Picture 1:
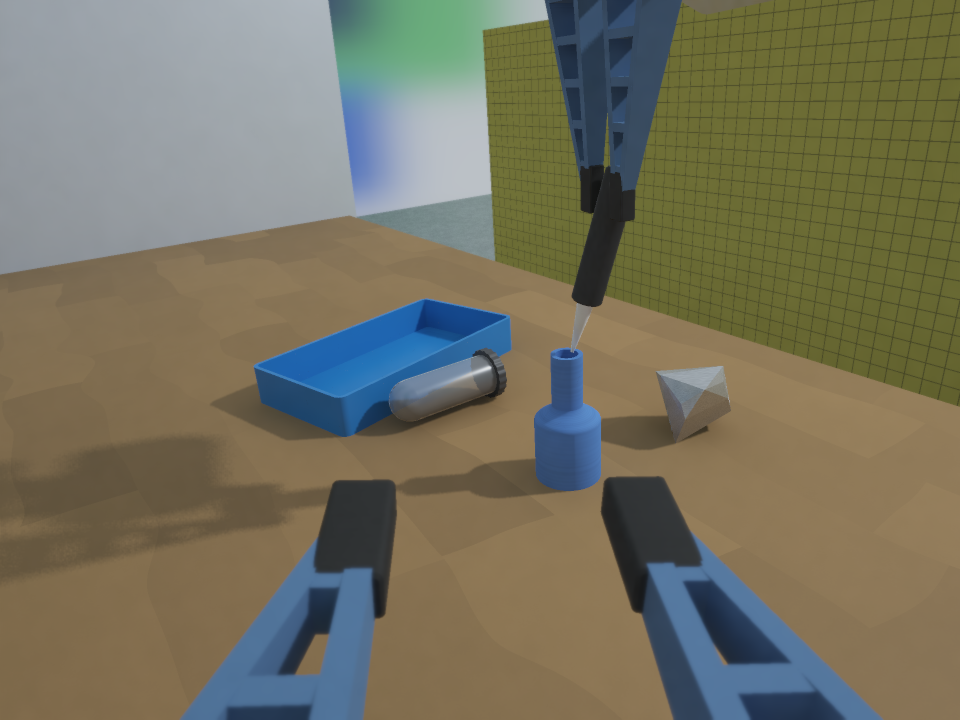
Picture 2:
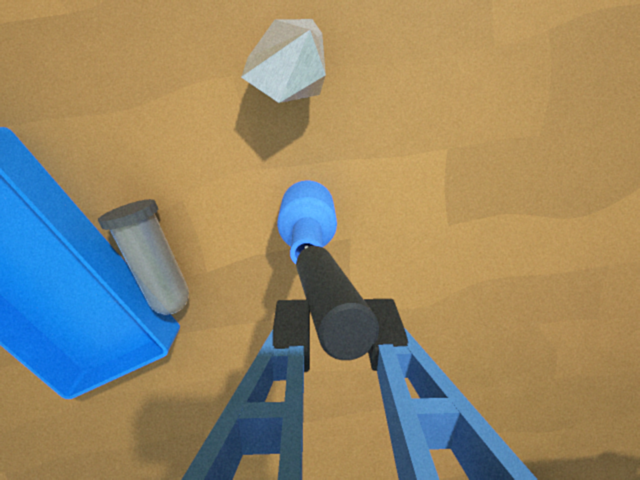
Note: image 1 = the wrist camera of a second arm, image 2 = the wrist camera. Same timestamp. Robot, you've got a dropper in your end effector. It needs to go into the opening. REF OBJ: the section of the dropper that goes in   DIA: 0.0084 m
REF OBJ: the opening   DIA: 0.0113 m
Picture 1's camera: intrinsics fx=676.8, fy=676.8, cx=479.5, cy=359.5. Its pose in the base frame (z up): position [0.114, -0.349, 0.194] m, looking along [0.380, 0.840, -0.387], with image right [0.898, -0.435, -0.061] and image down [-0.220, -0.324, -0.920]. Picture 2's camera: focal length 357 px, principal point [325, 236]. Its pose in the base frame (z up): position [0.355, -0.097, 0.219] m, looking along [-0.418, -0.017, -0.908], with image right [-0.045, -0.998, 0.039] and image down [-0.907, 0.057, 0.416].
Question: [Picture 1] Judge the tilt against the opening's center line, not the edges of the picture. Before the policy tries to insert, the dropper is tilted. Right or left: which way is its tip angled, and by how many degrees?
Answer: Left, 15 degrees

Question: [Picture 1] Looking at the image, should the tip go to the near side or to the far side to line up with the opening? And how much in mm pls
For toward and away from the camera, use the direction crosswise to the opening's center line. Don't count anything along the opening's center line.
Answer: Near side, 1.6 mm

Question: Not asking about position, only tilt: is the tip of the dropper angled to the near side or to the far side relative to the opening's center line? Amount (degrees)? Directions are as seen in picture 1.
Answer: 0°

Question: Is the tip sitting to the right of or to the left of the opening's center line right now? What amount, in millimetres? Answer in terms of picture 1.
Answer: Right, 2.6 mm

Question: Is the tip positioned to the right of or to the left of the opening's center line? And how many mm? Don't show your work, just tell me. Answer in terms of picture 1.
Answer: Right, 2.6 mm

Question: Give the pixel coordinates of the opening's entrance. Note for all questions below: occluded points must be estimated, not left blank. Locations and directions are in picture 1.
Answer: [566, 353]

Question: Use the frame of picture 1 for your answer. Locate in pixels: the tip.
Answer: [572, 351]

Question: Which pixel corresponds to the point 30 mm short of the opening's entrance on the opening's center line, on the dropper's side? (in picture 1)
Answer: [565, 294]

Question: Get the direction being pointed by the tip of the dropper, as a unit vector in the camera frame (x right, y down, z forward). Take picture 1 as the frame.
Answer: [-0.19, 0.89, 0.41]

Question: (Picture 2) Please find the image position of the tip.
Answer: [306, 248]

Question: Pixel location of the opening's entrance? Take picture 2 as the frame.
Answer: [306, 253]

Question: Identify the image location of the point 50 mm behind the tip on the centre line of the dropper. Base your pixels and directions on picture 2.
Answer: [323, 282]

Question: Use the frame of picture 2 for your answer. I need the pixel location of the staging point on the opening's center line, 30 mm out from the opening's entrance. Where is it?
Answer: [306, 287]

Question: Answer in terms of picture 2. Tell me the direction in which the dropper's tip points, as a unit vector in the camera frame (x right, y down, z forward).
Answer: [-0.17, -0.20, 0.97]

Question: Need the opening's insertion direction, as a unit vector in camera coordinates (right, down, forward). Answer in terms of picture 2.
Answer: [-0.04, -0.42, 0.91]

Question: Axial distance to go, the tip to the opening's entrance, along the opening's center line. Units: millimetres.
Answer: 0.4 mm

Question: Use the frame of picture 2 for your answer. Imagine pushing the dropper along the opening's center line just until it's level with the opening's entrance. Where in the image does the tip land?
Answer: [306, 247]

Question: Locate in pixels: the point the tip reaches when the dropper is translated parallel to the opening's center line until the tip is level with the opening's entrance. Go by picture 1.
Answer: [572, 352]
